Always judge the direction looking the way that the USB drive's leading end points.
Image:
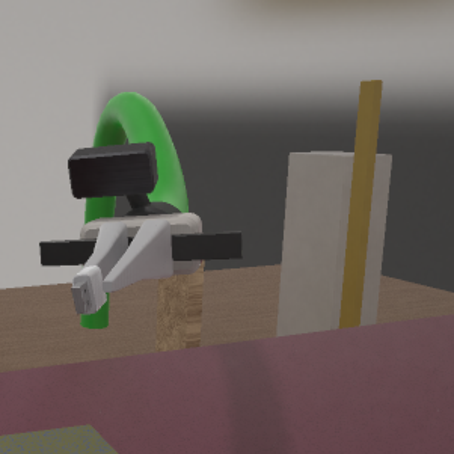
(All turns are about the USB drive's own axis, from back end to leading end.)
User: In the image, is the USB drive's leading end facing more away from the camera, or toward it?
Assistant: toward
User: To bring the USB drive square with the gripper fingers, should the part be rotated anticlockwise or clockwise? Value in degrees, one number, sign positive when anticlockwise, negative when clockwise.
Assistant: 8
